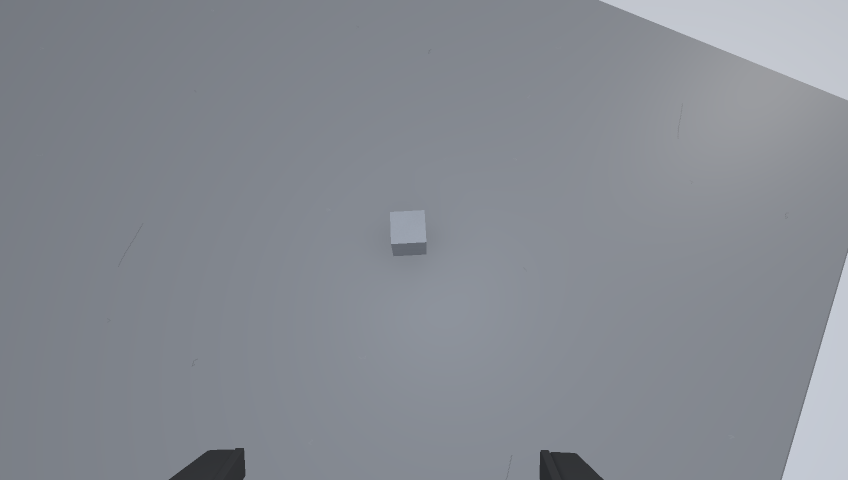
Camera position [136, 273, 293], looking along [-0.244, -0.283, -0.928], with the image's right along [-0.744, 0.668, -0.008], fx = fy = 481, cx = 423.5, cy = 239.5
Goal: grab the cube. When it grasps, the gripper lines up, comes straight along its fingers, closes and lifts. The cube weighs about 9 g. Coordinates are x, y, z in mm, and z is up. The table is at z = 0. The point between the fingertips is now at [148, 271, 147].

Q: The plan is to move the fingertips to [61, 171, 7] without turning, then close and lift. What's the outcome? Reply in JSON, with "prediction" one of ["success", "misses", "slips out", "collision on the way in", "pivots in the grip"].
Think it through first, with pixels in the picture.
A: Open fingertips: [346, 225] and [471, 225]
Their height above the table: 7 mm
Way in: clear.
The fingers overlap it by 19 mm from their tips.
Width at the pads: 21 mm
Once gripped, the pads press on it head-on.
Weight: about 9 g
Center of mass: [408, 233]
The pads can hold that.
Answer: {"prediction": "success"}

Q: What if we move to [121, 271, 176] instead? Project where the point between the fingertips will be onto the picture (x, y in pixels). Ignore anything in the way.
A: [471, 384]

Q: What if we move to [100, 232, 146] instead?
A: [424, 253]
